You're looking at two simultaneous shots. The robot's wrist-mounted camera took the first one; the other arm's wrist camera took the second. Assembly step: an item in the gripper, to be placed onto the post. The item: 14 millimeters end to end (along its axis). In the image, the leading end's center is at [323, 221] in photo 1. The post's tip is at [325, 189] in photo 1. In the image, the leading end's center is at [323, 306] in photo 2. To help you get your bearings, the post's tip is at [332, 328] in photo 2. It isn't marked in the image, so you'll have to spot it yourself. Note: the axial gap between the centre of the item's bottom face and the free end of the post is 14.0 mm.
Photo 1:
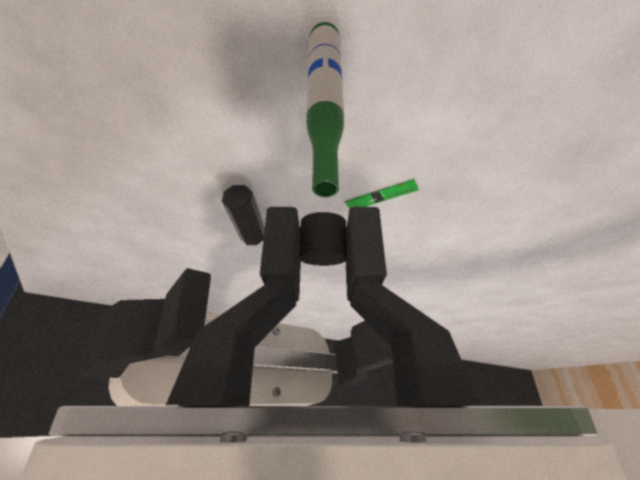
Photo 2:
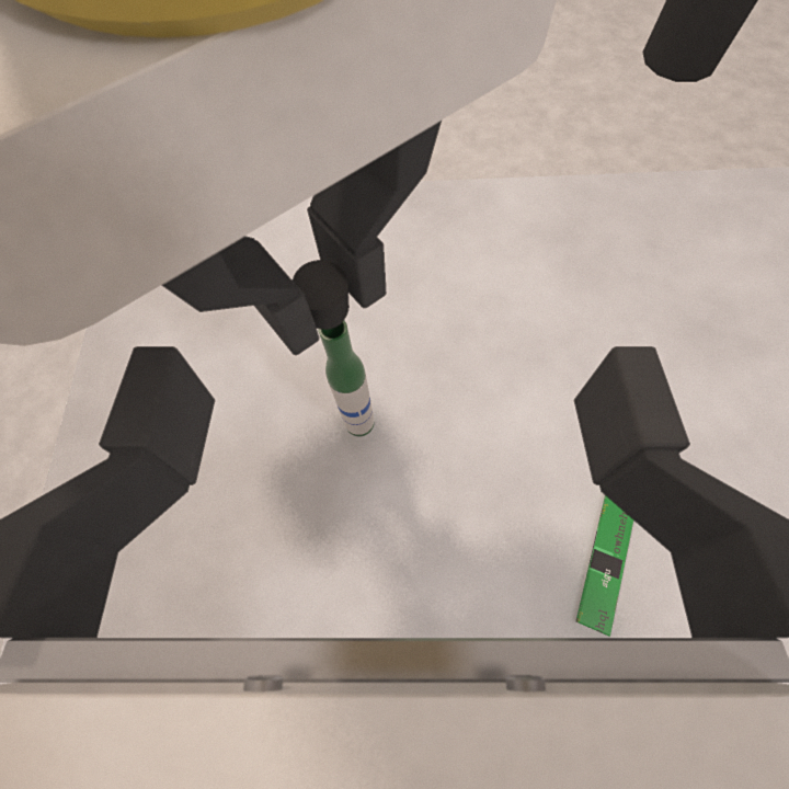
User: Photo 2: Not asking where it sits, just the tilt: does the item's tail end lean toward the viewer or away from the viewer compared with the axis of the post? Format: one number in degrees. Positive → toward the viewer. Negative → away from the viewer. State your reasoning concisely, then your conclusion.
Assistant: If it were straight, the item would be seen about 35° from end-on
It's seen about 26° from end-on
Its tail end leans 35 - 26 = 9° toward the viewer, so its leading end points away from the viewer
Answer: 9
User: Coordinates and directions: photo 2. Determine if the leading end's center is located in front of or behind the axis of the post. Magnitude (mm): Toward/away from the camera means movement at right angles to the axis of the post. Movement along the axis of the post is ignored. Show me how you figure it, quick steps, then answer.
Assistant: Photo 2: leading end at [323, 306], post at [332, 328]
Photo 1: leading end at [323, 221], post at [325, 189]
Let g be the gap along the axis, d the offset away from photo 2's camera, and s the offset to the right in photo 2
s ≈ -0.8 mm
In photo 2 it looks 7.1 mm out along the axis: 0.53 g + 0.85 d = 7.1
In photo 1 it looks 10.8 mm out along the axis: 0.78 g - 0.58 d + 0.24 s = 10.8
Solving: g = 13.9 mm, d = -0.3 mm
Answer: 0.3 mm in front
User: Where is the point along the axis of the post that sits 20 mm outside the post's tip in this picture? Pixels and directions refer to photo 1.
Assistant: [325, 236]
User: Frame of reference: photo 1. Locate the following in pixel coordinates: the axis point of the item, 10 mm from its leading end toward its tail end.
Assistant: [323, 249]
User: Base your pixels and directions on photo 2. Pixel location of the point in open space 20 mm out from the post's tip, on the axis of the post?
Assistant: [322, 293]
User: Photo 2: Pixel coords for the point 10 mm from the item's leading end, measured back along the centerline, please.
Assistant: [321, 290]
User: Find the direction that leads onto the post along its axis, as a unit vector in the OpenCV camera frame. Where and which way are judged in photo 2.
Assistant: [0.02, 0.37, 0.93]
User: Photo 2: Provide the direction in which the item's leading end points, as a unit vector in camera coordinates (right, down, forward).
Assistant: [-0.07, 0.25, 0.96]
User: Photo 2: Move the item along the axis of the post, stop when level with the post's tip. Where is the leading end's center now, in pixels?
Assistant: [330, 329]
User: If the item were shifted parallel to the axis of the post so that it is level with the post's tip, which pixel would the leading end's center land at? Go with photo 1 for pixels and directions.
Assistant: [323, 189]
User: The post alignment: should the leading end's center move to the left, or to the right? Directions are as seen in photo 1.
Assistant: right
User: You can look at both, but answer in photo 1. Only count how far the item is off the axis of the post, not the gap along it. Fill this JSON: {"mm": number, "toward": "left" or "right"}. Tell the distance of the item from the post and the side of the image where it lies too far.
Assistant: {"mm": 0.8, "toward": "left"}
